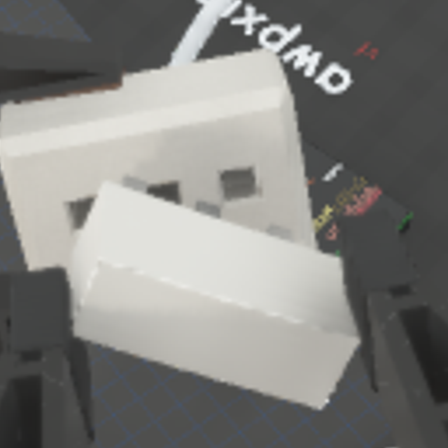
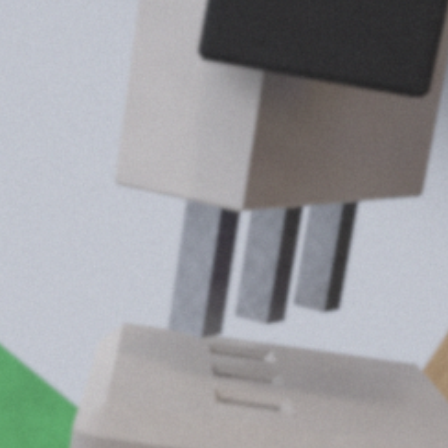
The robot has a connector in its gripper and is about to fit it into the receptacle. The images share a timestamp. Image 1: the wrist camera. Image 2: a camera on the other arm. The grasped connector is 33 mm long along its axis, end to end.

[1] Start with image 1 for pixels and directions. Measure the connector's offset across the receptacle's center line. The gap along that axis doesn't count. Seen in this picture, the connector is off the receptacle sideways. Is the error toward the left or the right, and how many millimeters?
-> Toward the right, 6 mm
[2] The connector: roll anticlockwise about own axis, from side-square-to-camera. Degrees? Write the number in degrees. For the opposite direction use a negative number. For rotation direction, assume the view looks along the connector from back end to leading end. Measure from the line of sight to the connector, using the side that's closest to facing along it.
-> -26
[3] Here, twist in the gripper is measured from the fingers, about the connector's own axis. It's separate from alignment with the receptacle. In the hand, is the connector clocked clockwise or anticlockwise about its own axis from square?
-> Clockwise
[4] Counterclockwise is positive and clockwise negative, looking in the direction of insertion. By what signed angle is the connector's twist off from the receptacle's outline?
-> -32°
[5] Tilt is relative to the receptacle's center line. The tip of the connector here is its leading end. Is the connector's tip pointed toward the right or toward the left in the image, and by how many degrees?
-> Toward the right, 3°
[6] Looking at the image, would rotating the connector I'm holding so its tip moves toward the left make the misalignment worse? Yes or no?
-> No
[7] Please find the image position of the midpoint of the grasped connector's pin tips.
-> (204, 212)
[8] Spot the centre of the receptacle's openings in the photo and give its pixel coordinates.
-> (164, 201)
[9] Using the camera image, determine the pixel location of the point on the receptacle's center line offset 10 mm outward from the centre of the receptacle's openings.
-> (168, 233)
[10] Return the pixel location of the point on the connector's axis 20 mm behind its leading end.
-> (210, 284)
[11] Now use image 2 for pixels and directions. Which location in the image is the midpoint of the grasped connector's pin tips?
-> (259, 318)
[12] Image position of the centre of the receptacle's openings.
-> (247, 374)
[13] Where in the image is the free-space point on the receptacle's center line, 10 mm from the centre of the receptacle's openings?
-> (263, 268)
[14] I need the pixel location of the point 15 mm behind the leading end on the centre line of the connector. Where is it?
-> (284, 164)
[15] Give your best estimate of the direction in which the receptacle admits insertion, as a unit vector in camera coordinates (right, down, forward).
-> [-0.13, 0.97, 0.22]
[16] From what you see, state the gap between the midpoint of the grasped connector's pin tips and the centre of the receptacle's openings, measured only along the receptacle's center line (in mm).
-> 5 mm
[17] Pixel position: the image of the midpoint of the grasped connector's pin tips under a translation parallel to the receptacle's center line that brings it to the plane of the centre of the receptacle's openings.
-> (252, 364)
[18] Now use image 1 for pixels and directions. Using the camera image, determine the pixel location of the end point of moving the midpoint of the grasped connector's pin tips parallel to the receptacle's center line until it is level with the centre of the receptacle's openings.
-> (201, 198)
